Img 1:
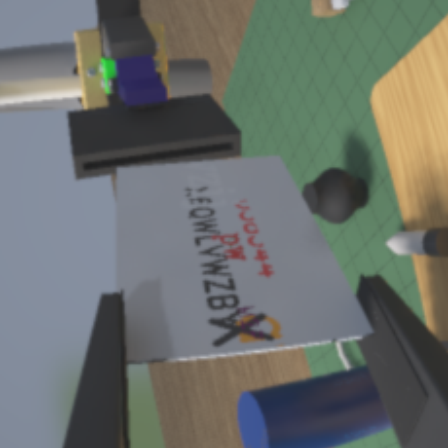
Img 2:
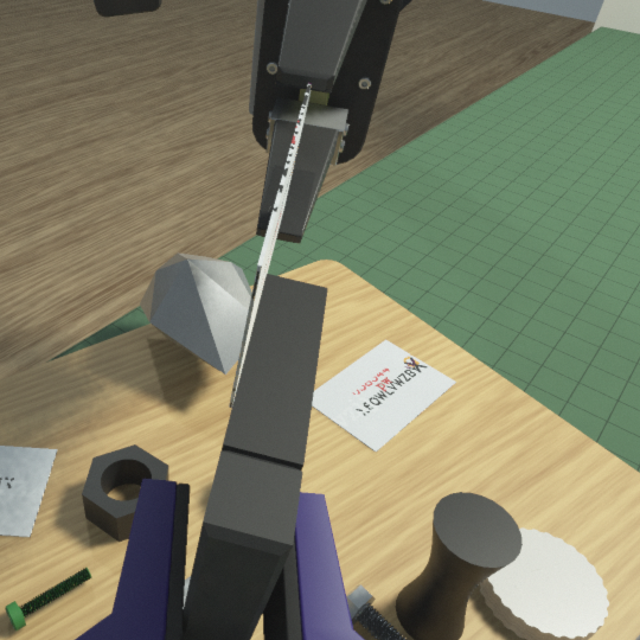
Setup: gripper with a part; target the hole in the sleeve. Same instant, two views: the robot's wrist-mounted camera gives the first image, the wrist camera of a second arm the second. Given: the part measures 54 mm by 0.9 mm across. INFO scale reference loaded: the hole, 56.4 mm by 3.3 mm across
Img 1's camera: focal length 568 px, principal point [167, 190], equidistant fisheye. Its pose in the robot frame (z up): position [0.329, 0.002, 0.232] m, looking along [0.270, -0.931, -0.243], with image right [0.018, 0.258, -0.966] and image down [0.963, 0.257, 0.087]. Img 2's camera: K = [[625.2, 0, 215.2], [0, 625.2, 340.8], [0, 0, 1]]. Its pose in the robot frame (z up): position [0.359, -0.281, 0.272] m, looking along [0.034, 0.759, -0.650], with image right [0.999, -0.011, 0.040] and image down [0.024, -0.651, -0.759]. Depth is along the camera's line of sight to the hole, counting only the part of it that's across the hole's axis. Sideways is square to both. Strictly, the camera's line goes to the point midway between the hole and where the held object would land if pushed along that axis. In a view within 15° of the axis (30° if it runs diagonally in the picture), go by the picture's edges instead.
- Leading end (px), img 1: [199, 162]
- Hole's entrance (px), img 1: [159, 156]
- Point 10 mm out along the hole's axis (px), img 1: [164, 167]
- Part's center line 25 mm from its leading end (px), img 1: [209, 200]
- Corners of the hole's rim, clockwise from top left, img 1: [82, 162], [233, 141], [233, 149], [83, 171]
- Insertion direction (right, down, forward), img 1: [-0.20, -0.47, 0.86]
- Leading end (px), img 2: [242, 347]
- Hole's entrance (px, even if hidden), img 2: [262, 402]
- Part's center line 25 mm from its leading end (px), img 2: [262, 273]
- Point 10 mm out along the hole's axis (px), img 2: [270, 366]
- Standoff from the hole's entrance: 23.1 mm
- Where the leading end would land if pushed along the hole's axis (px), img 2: [222, 422]
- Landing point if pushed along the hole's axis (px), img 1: [183, 135]
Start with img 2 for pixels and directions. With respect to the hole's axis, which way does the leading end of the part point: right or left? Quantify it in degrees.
0 degrees
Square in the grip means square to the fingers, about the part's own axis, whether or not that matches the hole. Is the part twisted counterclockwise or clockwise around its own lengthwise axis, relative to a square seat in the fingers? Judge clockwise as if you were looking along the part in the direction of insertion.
Counterclockwise
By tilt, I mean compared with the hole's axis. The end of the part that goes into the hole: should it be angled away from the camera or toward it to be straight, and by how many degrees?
Toward the camera, 7°
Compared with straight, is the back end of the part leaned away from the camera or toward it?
Toward the camera
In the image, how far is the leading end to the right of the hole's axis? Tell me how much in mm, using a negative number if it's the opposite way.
-6.9
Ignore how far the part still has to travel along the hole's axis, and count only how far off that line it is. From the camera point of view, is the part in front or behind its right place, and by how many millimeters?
Behind, 9.2 mm
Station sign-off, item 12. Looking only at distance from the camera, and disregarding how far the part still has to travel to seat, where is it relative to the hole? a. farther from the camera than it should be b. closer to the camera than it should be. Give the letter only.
a
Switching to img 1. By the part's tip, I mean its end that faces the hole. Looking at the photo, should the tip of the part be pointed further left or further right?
It should be pointed further left.
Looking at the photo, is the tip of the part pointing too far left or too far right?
It's pointing too far right.
